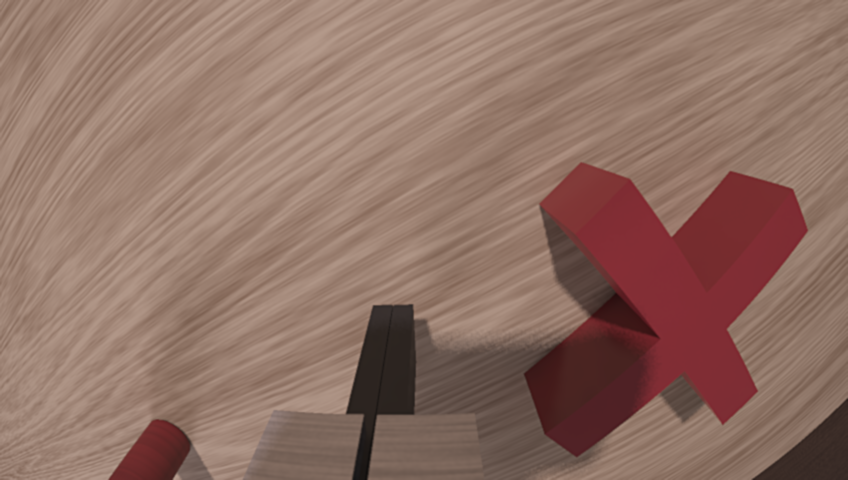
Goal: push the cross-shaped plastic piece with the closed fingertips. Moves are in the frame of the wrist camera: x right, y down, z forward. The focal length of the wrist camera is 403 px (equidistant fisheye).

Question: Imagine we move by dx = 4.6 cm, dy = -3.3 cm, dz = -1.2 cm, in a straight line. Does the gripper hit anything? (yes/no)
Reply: yes
